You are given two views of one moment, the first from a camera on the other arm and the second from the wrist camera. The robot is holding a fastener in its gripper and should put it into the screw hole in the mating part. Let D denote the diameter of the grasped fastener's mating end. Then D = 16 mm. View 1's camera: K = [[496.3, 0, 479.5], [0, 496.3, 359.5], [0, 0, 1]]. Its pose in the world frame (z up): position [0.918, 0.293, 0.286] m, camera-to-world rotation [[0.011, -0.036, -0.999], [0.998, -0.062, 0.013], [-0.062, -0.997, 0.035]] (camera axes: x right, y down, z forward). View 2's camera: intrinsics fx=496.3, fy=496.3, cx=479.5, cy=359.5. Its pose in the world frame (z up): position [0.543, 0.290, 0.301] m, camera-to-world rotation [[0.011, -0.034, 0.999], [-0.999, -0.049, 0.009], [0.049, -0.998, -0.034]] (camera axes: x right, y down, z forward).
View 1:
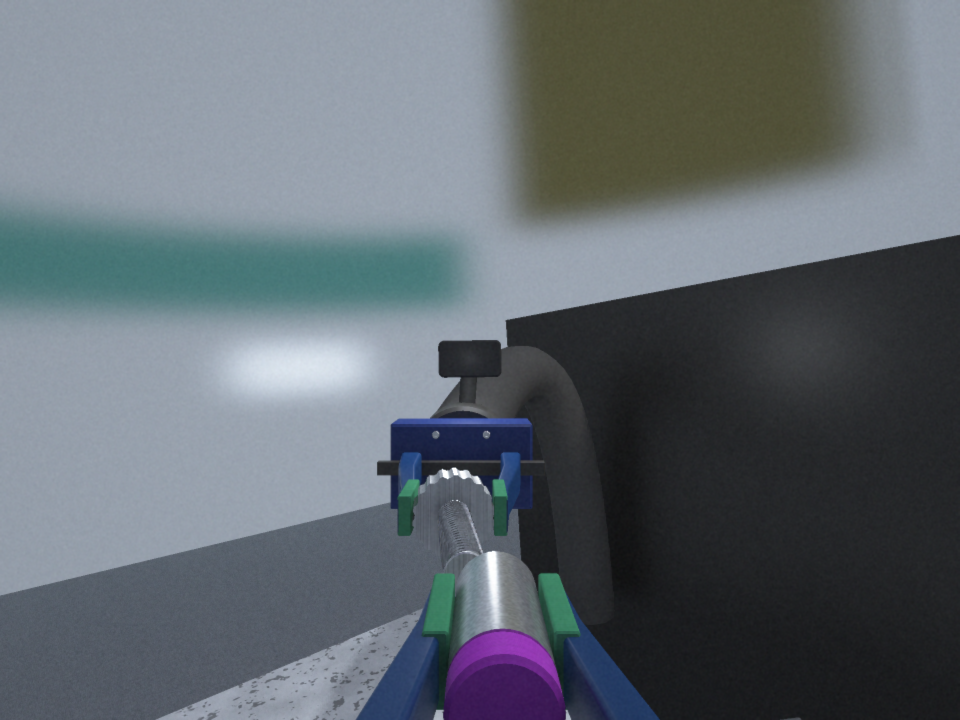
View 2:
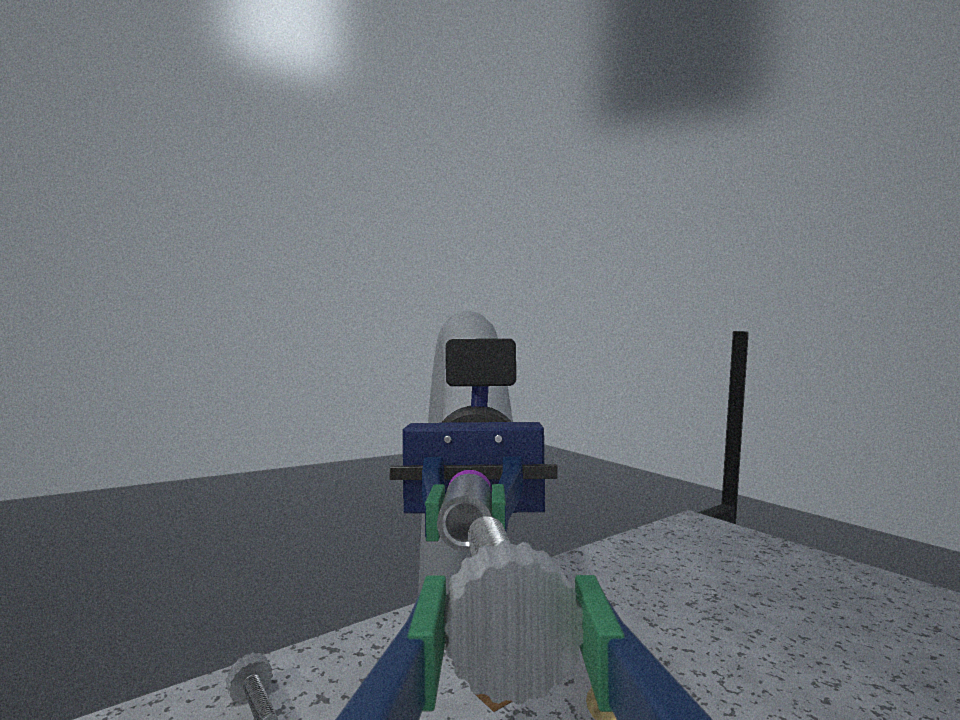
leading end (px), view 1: x=465, y=575
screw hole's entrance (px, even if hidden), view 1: x=495, y=591
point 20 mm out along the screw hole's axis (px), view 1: x=494, y=564
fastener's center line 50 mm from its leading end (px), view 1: x=456, y=525
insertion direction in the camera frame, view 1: [0.00, 0.00, -1.00]
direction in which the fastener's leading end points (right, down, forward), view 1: [0.11, 0.00, -0.99]
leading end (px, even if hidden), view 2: x=486, y=534
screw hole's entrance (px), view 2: x=464, y=523
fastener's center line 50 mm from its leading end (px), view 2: x=502, y=587
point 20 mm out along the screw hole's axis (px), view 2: x=462, y=539
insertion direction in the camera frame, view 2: [0.02, 0.00, 1.00]
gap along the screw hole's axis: 12.5 mm
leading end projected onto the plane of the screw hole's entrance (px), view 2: x=486, y=524
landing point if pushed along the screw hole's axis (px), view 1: x=464, y=592

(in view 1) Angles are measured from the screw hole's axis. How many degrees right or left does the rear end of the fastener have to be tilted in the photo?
6.6° right.

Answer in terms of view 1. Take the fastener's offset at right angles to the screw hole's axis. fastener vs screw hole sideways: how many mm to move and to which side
9.7 mm, right

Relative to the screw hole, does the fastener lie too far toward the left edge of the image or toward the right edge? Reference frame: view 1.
It lies too far toward the left edge.

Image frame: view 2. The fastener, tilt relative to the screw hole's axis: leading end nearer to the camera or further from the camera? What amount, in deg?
further, 0.8 degrees

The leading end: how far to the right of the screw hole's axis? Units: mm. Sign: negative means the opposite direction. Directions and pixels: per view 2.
9.6

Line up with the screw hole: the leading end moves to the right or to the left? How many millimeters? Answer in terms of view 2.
left, 9.6 mm
